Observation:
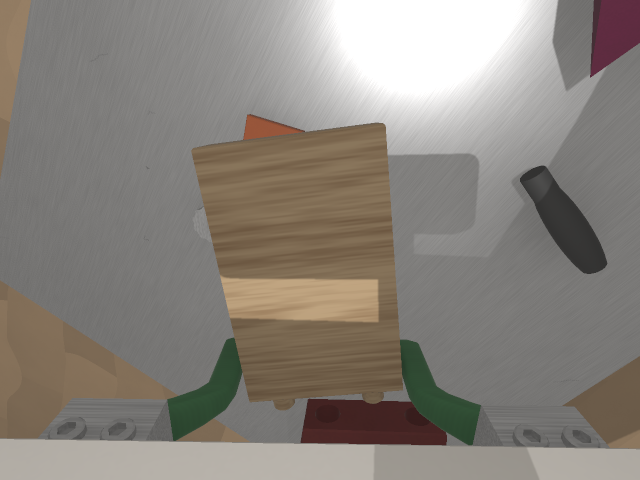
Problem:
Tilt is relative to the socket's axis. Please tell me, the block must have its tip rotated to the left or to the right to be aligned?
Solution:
To the left.
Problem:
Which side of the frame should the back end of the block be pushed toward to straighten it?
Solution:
Right
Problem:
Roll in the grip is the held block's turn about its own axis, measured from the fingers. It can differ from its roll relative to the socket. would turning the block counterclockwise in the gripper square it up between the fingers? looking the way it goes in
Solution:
yes
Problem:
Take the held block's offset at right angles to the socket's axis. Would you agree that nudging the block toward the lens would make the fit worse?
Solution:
No
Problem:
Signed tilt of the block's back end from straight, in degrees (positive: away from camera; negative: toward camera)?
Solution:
-4°
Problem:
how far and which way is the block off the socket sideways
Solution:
11 mm left
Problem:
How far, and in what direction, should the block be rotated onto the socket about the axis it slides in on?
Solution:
2 degrees clockwise
